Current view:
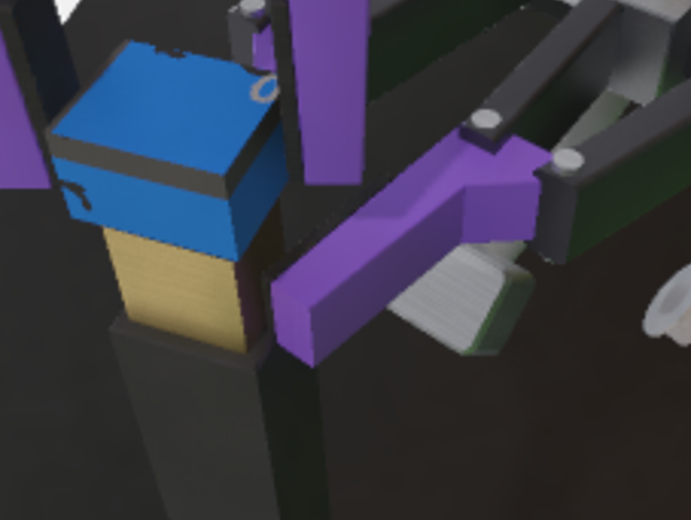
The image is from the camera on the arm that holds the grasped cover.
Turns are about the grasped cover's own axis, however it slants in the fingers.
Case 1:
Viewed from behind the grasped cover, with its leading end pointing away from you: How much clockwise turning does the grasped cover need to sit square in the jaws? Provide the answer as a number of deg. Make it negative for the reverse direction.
-20
